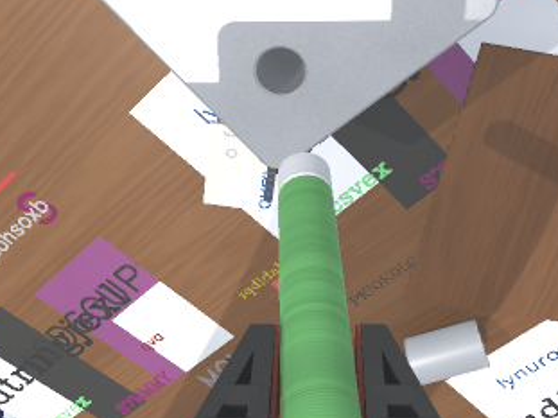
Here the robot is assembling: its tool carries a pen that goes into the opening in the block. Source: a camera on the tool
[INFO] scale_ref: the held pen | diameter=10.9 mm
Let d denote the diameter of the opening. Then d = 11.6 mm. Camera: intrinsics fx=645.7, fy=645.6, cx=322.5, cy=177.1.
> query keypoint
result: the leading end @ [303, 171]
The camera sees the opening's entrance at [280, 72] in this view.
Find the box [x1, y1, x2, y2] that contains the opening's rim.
[255, 48, 305, 95]
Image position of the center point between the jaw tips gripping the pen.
[318, 337]
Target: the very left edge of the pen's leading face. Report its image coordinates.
[282, 170]
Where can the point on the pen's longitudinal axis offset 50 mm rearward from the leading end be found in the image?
[317, 368]
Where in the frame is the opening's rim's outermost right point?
[305, 75]
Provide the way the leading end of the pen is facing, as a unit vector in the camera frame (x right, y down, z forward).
[-0.06, -0.58, 0.81]
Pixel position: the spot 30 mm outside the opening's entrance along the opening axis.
[271, 128]
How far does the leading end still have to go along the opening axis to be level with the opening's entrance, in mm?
25.7 mm
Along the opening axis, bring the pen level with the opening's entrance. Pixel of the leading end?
[306, 119]
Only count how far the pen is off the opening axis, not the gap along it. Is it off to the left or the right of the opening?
right
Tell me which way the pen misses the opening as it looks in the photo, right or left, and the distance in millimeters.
Right, 7.3 millimeters
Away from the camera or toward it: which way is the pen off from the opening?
away
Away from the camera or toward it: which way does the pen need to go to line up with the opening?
toward
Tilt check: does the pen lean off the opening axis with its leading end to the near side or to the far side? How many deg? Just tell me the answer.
near side, 5 degrees
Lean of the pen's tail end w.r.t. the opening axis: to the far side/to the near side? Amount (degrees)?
far side, 5 degrees
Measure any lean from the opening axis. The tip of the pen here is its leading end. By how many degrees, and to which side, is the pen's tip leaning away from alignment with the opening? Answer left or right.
4 degrees, left
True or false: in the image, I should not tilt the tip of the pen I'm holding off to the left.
True
